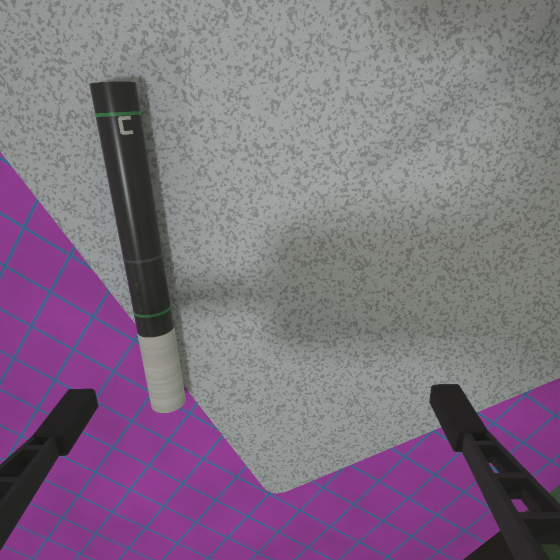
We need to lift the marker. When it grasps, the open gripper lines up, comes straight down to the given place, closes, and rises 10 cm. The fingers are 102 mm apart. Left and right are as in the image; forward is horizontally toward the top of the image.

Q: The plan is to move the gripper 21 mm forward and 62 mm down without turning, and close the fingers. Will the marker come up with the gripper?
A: No

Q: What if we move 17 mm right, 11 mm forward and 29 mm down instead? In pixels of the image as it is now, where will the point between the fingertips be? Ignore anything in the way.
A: (314, 320)
